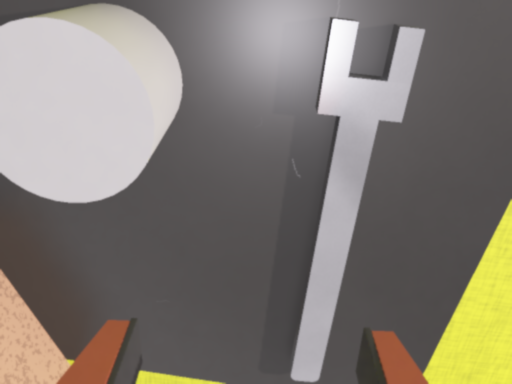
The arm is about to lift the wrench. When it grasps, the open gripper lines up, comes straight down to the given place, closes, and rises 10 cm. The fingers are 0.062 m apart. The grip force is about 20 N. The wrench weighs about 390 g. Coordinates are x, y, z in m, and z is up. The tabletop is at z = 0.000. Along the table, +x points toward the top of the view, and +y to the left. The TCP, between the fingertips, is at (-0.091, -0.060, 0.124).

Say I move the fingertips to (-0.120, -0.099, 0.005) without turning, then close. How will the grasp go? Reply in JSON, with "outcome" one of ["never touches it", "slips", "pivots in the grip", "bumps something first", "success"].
{"outcome": "success"}

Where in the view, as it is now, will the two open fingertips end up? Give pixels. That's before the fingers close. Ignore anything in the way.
(270, 220) and (383, 225)
